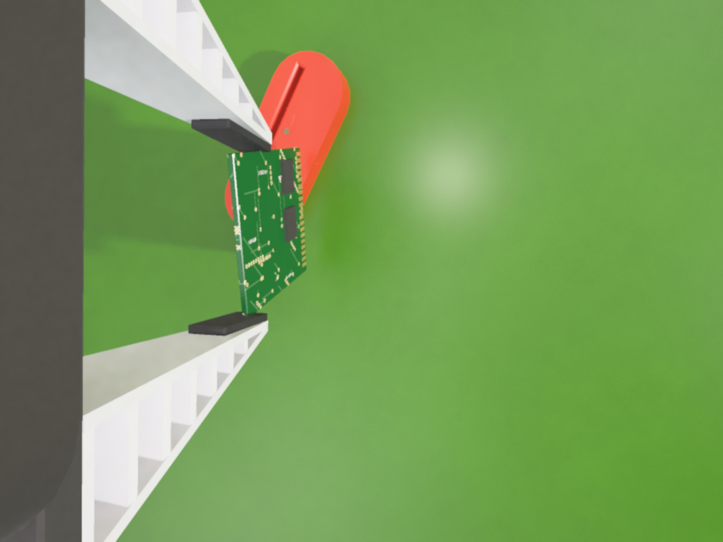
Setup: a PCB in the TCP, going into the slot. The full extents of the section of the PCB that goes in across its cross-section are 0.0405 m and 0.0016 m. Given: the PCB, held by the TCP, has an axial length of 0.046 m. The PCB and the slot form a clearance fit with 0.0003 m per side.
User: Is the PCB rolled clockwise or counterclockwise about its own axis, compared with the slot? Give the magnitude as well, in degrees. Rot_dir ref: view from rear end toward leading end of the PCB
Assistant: Counterclockwise, 26°

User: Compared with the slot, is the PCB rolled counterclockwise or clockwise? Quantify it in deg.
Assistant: Counterclockwise, 26°

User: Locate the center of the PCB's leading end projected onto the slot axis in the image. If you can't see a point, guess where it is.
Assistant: (271, 123)

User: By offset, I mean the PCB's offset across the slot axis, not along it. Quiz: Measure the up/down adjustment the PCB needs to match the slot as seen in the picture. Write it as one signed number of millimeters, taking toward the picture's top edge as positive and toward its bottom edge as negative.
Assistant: +25 mm

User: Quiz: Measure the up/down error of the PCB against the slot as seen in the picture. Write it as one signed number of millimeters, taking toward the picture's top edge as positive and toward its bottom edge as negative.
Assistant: -25 mm

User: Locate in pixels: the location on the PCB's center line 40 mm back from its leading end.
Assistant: (248, 235)

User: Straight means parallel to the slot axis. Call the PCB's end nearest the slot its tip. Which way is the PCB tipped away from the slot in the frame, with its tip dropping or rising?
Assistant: rising

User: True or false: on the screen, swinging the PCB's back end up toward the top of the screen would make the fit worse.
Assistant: False

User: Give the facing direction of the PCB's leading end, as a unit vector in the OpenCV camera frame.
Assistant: [0.22, -0.28, 0.94]

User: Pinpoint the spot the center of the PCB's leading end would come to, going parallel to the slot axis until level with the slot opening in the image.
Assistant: (304, 210)

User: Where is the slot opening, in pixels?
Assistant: (274, 125)

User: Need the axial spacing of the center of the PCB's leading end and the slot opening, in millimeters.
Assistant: 3 mm

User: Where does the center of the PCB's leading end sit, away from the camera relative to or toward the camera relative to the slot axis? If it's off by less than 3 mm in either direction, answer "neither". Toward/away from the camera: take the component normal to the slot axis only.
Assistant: Toward

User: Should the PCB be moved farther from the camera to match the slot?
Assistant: Yes

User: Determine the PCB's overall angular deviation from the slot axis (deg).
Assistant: 9°
